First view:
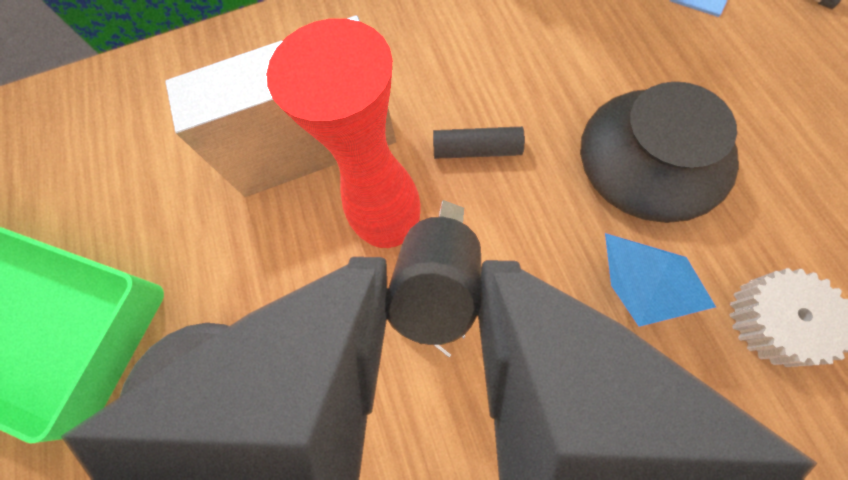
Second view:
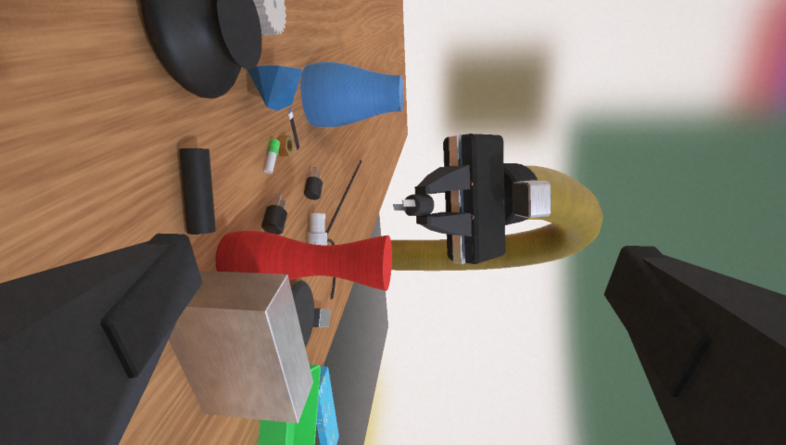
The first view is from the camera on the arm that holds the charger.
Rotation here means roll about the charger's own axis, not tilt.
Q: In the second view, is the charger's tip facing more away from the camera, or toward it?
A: toward
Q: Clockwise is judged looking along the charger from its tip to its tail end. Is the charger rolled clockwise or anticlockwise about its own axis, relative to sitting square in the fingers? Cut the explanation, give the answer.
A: anticlockwise
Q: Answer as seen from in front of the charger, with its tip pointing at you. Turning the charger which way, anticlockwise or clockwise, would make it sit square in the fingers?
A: clockwise
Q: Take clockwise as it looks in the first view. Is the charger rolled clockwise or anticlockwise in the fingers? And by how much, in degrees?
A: 19° clockwise
